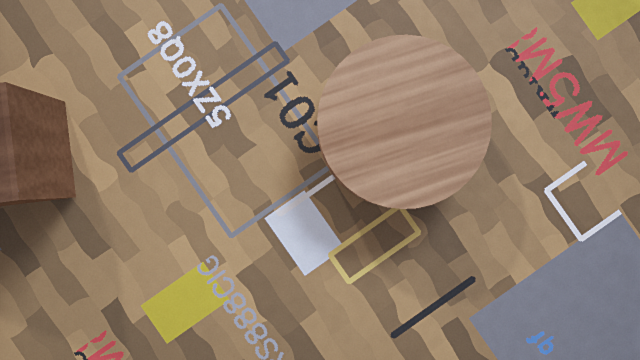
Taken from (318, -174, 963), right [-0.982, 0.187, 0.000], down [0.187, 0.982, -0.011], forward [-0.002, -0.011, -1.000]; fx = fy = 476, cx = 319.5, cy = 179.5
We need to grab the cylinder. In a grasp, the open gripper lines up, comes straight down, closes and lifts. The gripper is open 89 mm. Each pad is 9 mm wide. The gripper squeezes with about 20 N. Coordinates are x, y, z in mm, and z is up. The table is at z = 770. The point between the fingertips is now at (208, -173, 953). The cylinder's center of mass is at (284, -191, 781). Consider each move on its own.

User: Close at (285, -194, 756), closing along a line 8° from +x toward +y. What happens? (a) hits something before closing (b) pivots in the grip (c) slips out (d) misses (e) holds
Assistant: a

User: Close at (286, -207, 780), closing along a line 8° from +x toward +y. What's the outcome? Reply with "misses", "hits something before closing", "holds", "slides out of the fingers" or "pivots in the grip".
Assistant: holds

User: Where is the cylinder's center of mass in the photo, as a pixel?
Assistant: (399, 125)

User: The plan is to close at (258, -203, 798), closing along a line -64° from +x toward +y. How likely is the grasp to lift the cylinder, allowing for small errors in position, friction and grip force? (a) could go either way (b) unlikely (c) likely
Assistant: b

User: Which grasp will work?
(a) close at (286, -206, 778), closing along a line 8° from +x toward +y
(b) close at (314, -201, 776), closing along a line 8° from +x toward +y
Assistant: (a)

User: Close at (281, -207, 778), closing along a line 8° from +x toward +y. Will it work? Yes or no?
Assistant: Yes

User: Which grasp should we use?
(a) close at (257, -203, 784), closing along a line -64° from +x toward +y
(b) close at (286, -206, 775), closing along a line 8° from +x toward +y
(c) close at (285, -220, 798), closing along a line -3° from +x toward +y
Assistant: (b)
